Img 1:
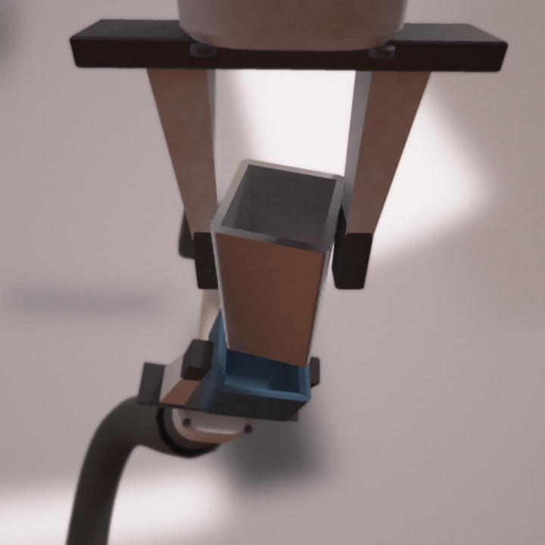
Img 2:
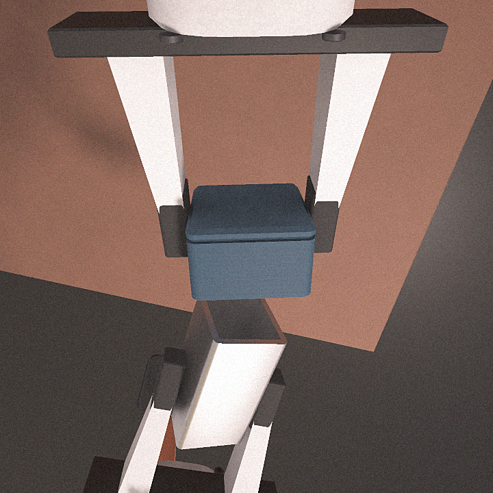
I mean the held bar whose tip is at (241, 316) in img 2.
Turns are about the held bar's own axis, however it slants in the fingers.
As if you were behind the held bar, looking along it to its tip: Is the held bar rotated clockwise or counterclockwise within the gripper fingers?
clockwise
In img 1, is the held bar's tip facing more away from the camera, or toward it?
away
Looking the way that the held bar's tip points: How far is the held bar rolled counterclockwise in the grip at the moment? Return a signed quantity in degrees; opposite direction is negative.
-15
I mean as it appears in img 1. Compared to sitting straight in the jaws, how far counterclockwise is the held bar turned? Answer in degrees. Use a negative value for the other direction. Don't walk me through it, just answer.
-15
